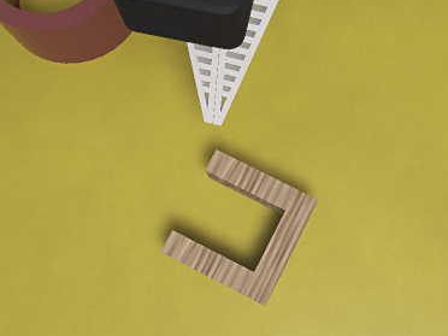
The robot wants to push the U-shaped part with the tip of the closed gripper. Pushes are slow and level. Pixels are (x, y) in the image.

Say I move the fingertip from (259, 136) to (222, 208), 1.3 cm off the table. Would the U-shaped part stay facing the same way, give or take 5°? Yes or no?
No
